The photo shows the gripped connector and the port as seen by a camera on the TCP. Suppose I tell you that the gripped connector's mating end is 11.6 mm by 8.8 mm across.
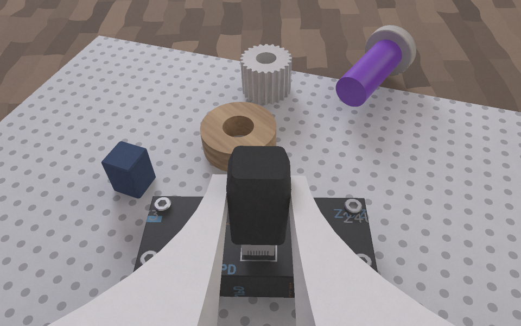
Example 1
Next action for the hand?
Swing the gripped connector's upper end 3.9° away from the viewer, pivoting on its tip. Then push it straight in.
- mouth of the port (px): (258, 251)
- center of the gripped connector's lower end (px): (258, 247)
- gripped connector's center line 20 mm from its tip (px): (258, 219)
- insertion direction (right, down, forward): [0.02, 0.67, 0.74]
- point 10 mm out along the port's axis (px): (258, 236)
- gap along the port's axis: 2.7 mm
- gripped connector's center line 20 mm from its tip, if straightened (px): (256, 215)
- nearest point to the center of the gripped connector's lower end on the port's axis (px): (258, 247)
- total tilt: 4.3°
